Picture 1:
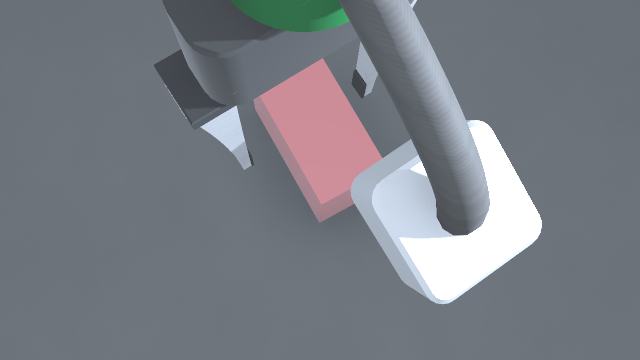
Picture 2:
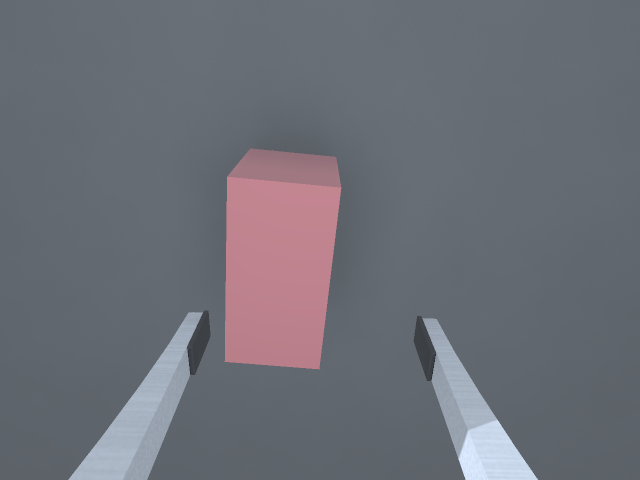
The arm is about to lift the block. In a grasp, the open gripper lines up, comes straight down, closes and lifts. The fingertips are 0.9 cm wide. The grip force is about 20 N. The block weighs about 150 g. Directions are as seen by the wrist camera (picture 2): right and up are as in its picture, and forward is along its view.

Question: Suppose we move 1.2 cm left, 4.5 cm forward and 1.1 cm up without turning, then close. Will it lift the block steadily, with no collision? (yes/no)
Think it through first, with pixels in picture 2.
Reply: Open fingertips: [208, 271] and [358, 275]
Their height above the table: 4.6 cm
Way in: clear.
The fingers overlap it by 0.6 cm from their tips.
Width at the pads: 3.9 cm
Once gripped, the pads press on it head-on.
Weight: about 150 g
Center of mass: [283, 254], 0.1 cm horizontally from the middle of where it's gripped
The pads can hold that.
Answer: yes

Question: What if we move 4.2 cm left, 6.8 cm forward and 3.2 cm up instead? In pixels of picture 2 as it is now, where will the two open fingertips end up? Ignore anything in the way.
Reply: [155, 222] and [286, 226]

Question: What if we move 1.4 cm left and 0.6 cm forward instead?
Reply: [168, 319] and [364, 324]

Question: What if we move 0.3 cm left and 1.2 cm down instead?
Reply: [200, 366] and [405, 371]

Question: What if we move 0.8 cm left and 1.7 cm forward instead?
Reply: [197, 313] and [377, 317]
